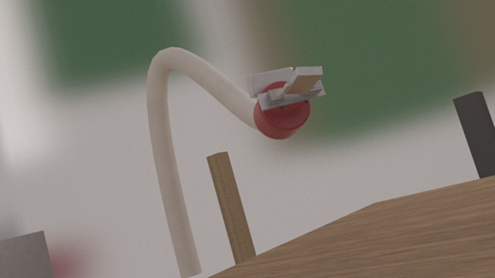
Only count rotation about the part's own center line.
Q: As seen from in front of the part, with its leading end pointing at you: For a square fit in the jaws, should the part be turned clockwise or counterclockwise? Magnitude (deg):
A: Counterclockwise, 12°
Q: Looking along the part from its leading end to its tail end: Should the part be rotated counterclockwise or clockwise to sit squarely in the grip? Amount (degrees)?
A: Counterclockwise, 12°
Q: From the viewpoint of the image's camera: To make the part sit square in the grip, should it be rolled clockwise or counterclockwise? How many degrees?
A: Counterclockwise, 12°
